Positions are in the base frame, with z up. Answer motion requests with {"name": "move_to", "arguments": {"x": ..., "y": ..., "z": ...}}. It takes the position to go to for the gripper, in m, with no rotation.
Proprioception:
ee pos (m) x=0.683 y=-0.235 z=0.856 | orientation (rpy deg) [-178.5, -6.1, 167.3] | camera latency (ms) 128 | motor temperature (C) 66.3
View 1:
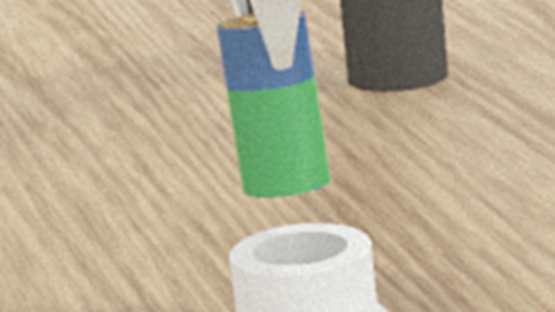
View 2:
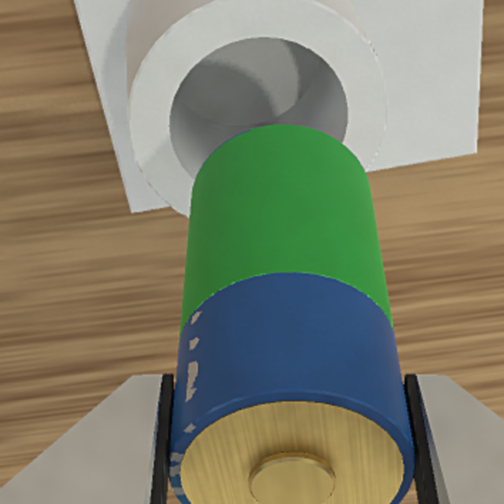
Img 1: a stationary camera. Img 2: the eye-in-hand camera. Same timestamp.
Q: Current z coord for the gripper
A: 0.856 m
